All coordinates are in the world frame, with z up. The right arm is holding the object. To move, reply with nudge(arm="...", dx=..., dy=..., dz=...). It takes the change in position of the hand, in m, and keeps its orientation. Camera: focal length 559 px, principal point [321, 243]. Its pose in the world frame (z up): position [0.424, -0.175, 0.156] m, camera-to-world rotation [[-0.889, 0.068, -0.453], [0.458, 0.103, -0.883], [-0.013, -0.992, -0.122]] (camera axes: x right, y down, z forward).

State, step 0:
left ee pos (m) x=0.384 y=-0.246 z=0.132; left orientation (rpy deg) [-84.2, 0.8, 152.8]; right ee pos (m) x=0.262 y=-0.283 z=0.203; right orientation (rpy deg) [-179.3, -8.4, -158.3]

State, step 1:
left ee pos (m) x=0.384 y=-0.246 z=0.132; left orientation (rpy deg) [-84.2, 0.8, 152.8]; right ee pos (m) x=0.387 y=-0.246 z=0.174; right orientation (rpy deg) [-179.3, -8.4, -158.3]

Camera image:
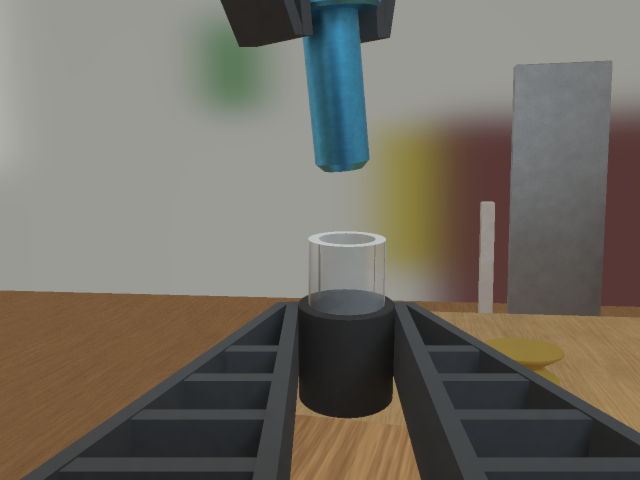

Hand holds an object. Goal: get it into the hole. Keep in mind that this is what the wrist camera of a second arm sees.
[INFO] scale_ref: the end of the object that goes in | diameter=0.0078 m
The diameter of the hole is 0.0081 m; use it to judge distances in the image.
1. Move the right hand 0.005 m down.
nudge(arm="right", dx=0.000, dy=0.000, dz=-0.005)
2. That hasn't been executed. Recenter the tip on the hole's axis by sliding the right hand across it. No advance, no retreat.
nudge(arm="right", dx=0.001, dy=0.003, dz=0.000)
